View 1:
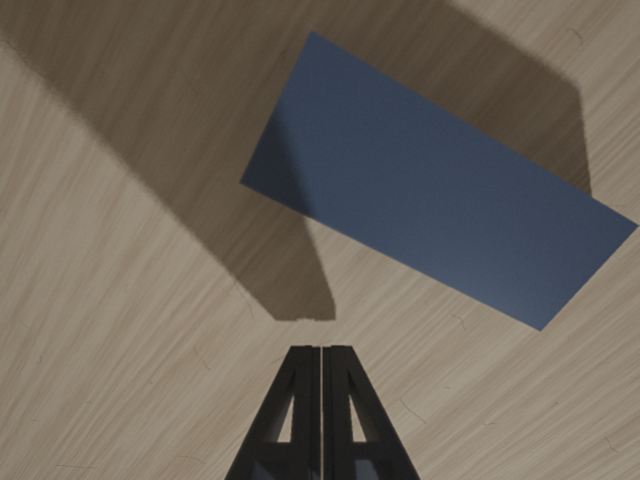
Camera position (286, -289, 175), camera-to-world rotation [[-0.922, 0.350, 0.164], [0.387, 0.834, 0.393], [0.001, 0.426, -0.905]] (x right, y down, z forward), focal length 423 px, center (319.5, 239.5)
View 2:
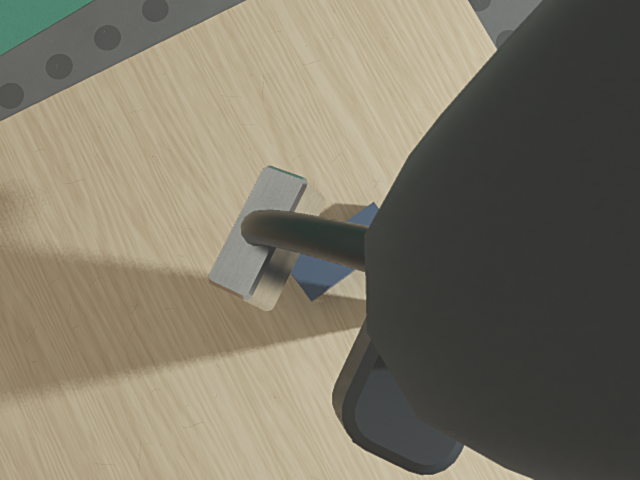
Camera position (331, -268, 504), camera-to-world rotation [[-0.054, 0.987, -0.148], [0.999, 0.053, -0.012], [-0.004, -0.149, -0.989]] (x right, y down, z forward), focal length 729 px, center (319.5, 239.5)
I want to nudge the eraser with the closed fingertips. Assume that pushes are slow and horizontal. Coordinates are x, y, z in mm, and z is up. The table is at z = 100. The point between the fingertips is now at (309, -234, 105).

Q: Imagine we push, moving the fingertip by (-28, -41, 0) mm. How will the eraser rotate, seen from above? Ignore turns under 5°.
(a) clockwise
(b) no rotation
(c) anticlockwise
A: a
